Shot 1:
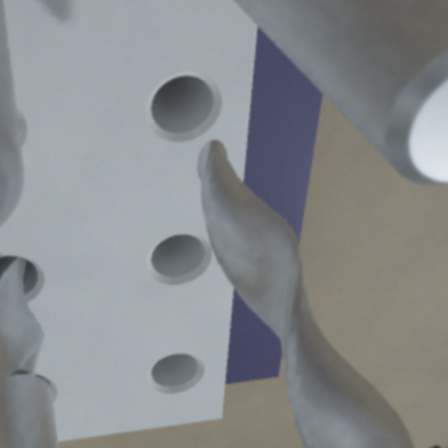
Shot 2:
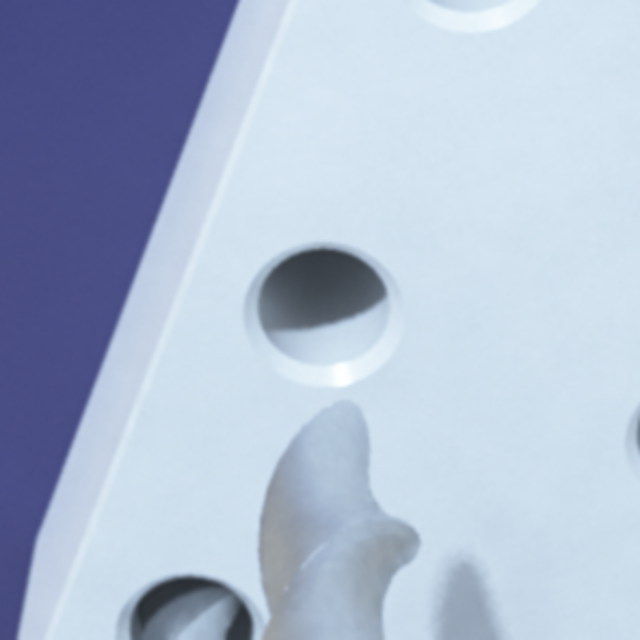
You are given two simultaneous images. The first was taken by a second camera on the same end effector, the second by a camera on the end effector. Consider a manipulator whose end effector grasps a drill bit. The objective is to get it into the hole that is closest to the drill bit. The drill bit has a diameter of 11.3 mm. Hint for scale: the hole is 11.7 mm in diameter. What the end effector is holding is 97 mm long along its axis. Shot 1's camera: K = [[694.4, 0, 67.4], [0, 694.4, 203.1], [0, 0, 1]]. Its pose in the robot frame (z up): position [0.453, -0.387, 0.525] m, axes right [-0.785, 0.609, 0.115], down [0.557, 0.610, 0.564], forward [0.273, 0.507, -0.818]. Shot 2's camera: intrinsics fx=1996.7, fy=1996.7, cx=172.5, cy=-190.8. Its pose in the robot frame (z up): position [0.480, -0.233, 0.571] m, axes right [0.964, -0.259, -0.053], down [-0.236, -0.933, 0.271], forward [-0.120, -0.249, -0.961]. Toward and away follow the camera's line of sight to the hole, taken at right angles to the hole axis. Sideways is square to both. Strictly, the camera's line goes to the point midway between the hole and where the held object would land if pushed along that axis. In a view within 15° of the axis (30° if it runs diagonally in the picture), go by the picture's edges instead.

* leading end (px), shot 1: (212, 163)
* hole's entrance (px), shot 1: (183, 108)
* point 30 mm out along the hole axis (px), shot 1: (235, 200)
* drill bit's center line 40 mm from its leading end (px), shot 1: (334, 400)
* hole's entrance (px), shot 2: (323, 315)
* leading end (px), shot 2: (335, 470)
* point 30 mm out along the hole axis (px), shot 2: (331, 527)
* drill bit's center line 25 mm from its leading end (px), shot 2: (341, 595)
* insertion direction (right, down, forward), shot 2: [0.05, -0.27, 0.96]
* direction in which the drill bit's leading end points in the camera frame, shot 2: [0.07, 0.01, 1.00]
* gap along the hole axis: 21.1 mm
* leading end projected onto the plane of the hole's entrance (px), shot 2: (329, 328)
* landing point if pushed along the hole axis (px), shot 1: (179, 103)
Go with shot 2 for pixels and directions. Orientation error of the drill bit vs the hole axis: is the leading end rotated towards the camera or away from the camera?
away
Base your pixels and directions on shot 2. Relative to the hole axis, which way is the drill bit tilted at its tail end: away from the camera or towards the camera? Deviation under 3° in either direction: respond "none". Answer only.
towards
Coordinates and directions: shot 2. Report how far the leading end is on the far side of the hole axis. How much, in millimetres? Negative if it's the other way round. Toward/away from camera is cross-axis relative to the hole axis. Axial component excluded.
1.3
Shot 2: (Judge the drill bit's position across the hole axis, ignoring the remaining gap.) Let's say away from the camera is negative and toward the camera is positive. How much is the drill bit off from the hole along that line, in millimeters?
-1.3 mm
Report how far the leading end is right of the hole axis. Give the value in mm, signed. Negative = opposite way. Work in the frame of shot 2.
0.5
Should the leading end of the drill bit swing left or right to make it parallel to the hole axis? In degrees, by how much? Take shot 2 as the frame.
0°
